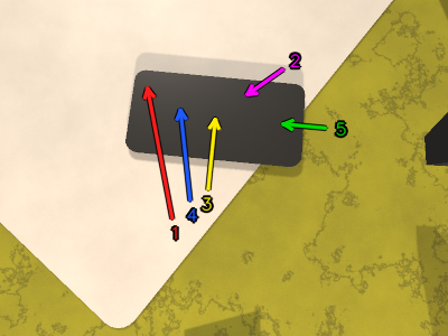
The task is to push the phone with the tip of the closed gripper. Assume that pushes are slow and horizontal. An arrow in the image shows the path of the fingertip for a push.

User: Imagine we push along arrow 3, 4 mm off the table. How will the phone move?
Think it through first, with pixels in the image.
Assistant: The push goes from [208, 189] to [215, 119].
In the image, it goes mostly up.
The center of mass is at [216, 117].
The push's line passes through the center of mass.
Pushing up, through the center of mass, slides it with almost no turn.
Answer: It slides along with almost no turn.
